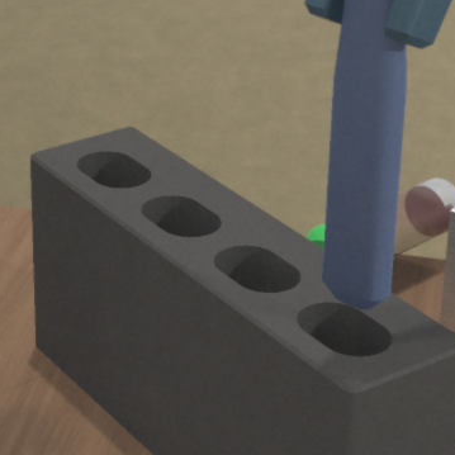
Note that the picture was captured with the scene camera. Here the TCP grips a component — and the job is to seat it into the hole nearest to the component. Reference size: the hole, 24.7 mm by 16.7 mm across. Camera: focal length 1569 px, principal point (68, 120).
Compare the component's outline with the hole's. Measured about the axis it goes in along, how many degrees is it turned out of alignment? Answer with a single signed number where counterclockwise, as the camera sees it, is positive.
+16 degrees
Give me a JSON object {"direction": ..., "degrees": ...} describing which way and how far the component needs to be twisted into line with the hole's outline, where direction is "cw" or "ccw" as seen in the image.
{"direction": "cw", "degrees": 16}
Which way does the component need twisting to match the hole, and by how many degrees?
Clockwise, 16°
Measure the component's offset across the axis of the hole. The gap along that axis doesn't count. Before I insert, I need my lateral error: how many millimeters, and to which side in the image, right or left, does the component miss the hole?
2.1 mm, right
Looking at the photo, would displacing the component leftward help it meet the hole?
Yes
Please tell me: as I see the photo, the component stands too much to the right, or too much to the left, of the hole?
Too much to the right
